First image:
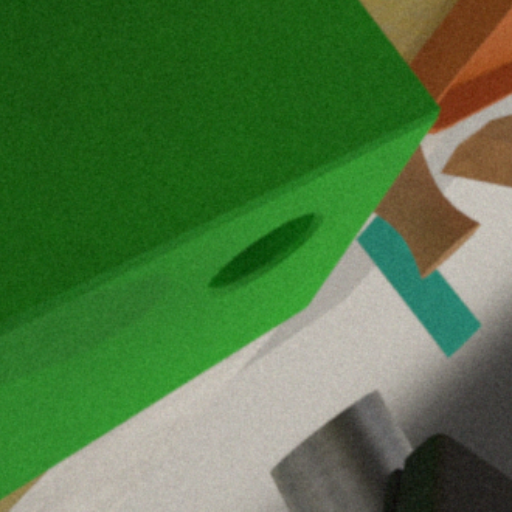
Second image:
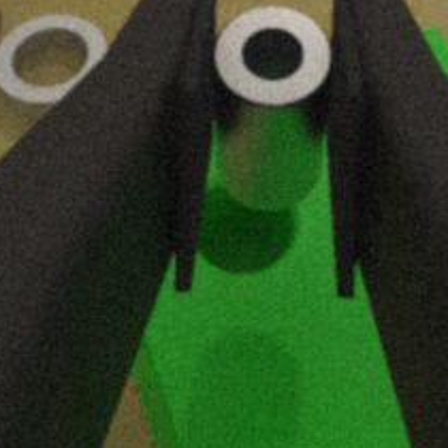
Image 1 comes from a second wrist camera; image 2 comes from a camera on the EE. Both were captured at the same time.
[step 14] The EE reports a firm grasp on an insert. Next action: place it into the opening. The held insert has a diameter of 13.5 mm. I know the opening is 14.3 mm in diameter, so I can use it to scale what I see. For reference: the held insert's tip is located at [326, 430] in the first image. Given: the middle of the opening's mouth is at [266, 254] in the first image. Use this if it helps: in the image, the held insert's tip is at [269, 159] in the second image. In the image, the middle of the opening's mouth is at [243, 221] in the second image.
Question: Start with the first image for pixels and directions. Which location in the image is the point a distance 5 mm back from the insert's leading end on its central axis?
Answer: [349, 473]
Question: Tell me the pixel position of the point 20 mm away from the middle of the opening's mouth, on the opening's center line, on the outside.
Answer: [357, 403]
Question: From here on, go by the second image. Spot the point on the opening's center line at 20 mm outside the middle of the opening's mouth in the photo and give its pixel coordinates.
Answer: [243, 141]
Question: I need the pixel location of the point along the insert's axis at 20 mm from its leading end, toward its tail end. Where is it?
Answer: [272, 69]
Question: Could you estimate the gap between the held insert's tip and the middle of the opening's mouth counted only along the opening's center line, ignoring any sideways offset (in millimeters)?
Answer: 20.1 mm
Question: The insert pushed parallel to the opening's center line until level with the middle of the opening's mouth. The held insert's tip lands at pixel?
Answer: [266, 239]
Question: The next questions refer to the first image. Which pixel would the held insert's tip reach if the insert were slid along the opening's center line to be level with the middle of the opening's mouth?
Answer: [235, 276]
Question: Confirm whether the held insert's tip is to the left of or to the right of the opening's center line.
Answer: left
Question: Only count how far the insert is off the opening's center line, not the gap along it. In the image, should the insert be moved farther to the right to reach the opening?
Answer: Yes
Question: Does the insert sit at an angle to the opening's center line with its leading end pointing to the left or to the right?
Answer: right
